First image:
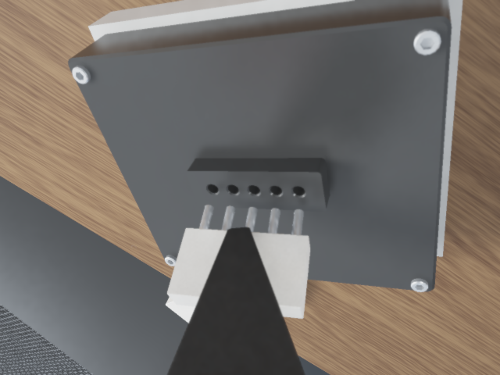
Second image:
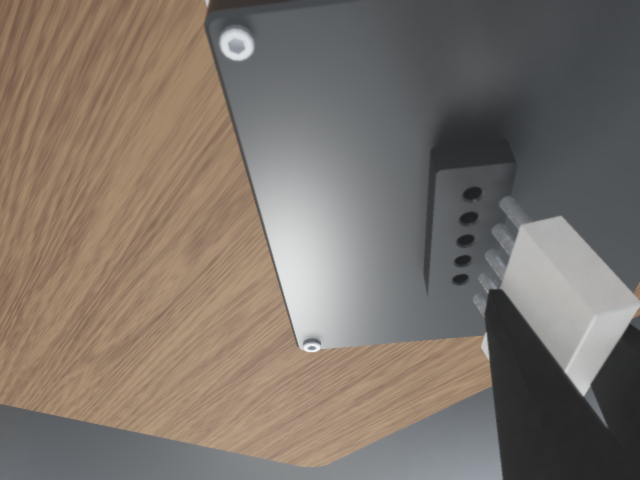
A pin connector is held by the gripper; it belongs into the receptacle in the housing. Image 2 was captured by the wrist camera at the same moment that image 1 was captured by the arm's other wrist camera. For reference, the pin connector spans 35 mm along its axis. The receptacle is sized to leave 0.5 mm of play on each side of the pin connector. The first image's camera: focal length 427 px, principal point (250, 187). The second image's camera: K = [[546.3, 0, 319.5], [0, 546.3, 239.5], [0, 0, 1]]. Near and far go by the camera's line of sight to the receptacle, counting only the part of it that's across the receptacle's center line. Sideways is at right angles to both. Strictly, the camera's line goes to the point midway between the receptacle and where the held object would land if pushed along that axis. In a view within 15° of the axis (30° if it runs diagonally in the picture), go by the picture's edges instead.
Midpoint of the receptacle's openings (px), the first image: (253, 190)
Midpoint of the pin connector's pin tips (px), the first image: (253, 209)
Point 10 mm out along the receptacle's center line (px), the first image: (245, 210)
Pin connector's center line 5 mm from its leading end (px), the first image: (250, 221)
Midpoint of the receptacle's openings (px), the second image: (466, 241)
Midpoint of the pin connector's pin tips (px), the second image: (490, 253)
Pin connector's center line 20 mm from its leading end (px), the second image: (537, 317)
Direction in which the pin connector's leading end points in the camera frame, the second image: [-0.28, -0.67, 0.69]
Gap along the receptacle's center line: 4.3 mm
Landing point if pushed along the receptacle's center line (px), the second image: (486, 239)
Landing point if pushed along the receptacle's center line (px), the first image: (256, 201)
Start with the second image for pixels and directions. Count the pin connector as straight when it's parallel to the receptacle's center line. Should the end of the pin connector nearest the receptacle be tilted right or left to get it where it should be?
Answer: right
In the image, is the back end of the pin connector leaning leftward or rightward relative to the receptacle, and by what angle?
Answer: Rightward, 16°
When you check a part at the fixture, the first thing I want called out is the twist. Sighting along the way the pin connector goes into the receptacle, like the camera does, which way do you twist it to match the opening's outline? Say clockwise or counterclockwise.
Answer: counterclockwise
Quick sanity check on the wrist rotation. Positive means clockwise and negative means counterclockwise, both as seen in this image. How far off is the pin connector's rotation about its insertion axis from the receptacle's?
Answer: 6°
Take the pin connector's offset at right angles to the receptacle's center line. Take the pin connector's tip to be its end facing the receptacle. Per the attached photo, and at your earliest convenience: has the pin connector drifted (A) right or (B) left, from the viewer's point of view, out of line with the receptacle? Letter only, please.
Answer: A
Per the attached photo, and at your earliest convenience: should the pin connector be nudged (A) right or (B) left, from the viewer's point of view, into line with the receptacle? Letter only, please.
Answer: B
